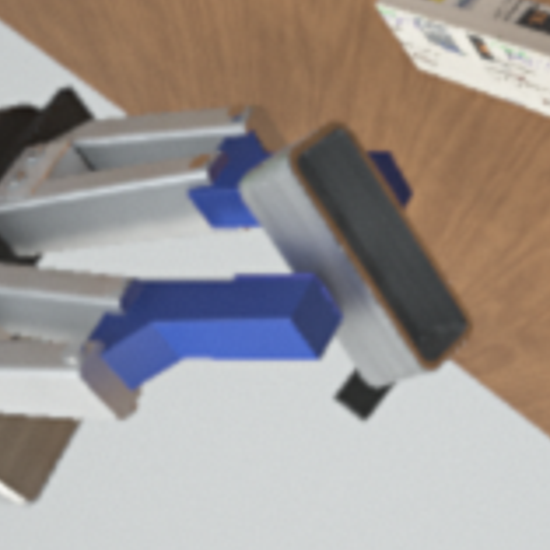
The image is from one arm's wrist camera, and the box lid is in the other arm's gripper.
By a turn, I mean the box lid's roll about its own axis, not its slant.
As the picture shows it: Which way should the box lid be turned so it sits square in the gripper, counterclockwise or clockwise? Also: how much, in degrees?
17° counterclockwise

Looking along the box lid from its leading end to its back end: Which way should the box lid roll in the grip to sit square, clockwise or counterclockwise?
Counterclockwise

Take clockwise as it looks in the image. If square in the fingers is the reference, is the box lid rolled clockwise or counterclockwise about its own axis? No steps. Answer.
Clockwise

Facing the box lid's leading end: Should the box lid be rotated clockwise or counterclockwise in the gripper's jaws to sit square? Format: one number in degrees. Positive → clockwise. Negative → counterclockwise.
-17
